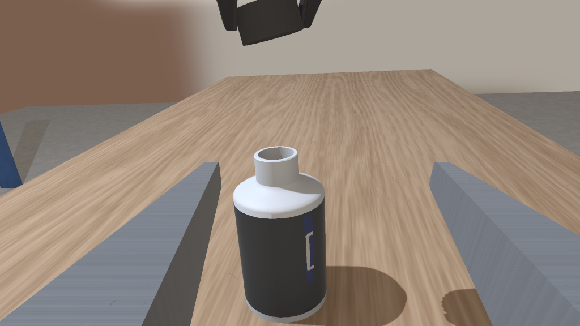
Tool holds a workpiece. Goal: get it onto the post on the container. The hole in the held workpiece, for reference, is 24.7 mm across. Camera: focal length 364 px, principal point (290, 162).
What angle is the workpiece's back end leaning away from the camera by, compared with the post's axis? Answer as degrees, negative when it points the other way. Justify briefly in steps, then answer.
If it were straight, the workpiece would be seen about 88° from end-on
It's seen about 93° from end-on
Its back end leans 93 - 88 = 5° away from the camera, so its leading end points toward the camera
Answer: 5

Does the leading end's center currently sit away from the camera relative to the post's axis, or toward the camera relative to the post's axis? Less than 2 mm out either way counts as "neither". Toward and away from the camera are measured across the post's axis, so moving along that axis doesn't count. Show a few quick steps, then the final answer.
Leading end at (273, 37), post at (275, 153)
Gap along the axis ≈ 58.6 mm
Pushed straight on, it lands at (281, 158)
Its miss has a component of 5.9 px toward the camera
Scale that way ≈ 0.67 px/mm
Offset = 5.9 / 0.67 = 8.8 mm
Answer: Toward

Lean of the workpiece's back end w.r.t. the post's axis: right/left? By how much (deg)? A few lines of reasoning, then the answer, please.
Leading end at (273, 37)
10 mm back along its center line: (267, 14)
If it were straight, that would be at (271, 13)
The difference has a component of 4.4 px left
At about 2.26 px/mm, that's 4.4 / 2.26 = 1.9 mm
Its back end leans asin(1.9 / 10) = 11° that way, so its leading end points right
Answer: Left, 11°

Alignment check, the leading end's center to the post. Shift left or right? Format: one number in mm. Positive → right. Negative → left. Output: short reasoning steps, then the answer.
Leading end at (273, 37), post at (275, 153)
Gap along the axis ≈ 58.6 mm
Pushed straight on, it lands at (281, 158)
Its miss has a component of 5.1 px right
Scale that way ≈ 1.92 px/mm
Offset = 5.1 / 1.92 = 2.7 mm
Answer: -2.7
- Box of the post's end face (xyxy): [254, 146, 297, 161]
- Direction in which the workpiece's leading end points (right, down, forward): [0.25, 0.93, 0.27]
